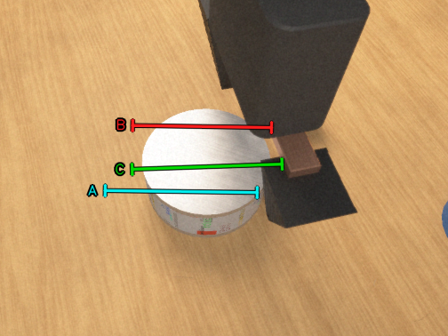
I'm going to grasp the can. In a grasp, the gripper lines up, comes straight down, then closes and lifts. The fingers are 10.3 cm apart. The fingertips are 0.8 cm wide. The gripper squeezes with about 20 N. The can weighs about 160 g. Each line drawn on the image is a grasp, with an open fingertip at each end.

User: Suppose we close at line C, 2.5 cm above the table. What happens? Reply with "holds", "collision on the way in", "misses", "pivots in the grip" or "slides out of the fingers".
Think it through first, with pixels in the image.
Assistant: Open fingertips: [132, 169] and [282, 164]
Way in: clear.
The fingers overlap it by 1.0 cm from their tips.
Width at the pads: 8.4 cm
Once gripped, the pads press on it head-on.
Weight: about 160 g
Center of mass: [206, 171], 0.1 cm horizontally from the middle of where it's gripped
The pads can hold that.
Answer: holds
